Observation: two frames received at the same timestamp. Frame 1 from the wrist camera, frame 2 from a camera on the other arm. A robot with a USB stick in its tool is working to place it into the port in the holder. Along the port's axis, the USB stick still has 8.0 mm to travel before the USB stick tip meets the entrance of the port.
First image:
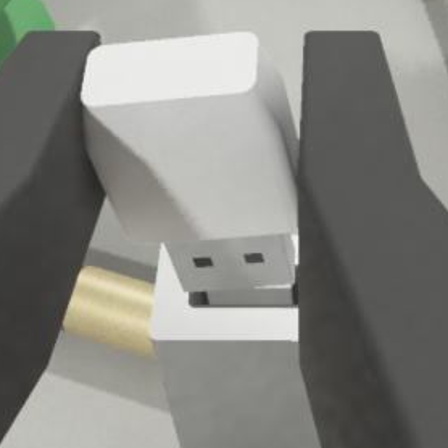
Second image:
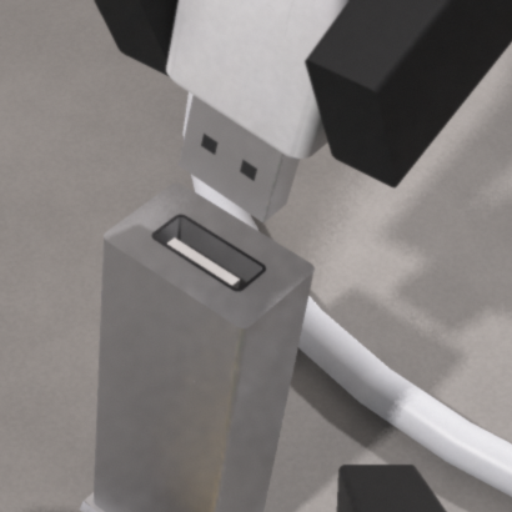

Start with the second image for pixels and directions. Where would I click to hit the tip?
(232, 185)
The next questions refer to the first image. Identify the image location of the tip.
(239, 271)
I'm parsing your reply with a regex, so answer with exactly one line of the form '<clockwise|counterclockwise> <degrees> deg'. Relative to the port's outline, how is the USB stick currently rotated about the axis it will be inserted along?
counterclockwise 2 deg
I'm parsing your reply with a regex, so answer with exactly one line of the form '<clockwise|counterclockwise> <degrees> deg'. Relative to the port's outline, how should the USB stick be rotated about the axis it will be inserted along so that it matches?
clockwise 2 deg
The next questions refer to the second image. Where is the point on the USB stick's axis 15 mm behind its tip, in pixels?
(258, 79)
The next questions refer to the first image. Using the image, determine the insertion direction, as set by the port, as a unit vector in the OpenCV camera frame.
[0.05, 0.72, 0.69]
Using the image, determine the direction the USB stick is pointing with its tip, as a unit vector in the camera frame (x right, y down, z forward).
[0.14, 0.71, 0.69]
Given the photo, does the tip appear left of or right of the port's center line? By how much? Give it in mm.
left, 0.6 mm
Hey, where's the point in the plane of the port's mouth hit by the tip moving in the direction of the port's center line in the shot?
(246, 310)
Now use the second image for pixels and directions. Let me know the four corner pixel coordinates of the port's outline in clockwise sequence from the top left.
(153, 236), (180, 215), (264, 268), (237, 290)
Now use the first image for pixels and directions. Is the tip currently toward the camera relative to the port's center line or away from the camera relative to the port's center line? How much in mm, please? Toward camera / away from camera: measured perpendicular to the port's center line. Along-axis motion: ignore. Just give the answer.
toward, 3.0 mm
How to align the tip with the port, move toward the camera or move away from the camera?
away
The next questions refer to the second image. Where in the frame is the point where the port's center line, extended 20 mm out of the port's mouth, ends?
(226, 110)
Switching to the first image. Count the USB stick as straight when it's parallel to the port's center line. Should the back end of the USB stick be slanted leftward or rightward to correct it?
It should be slanted rightward.
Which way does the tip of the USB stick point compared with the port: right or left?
Right
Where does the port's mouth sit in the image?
(247, 285)
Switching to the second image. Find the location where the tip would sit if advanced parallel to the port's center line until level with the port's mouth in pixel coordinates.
(224, 238)
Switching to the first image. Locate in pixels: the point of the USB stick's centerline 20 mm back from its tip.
(201, 158)
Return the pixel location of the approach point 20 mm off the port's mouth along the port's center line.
(230, 180)
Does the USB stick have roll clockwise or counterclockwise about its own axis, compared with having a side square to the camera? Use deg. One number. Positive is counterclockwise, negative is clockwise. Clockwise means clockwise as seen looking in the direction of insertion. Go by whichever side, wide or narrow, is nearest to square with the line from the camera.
-19
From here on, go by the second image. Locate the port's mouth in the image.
(208, 252)
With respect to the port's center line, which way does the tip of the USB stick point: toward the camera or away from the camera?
away
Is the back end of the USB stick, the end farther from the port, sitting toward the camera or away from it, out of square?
Toward the camera
